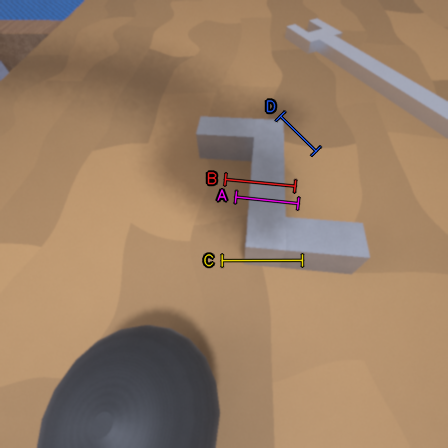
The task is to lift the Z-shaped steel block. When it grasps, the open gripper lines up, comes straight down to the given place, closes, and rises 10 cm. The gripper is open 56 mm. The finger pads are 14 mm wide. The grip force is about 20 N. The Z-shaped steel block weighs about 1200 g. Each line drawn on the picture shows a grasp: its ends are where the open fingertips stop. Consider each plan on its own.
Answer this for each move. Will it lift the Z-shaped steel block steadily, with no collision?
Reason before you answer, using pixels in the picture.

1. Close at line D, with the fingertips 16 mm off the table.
Open fingertips: [280, 116] and [315, 151]
Way in: clear.
Between the pads: nothing. They close 5 mm to the side of it.
Answer: No.

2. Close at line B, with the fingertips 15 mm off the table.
Open fingertips: [225, 179] and [295, 186]
Way in: clear.
The fingers overlap it by 13 mm from their tips.
Width at the pads: 24 mm
Once gripped, the pads press on it head-on.
Weight: about 1200 g
Center of mass: [265, 184], 1 mm horizontally from the middle of where it's gripped
The pads can hold that.
Answer: Yes.
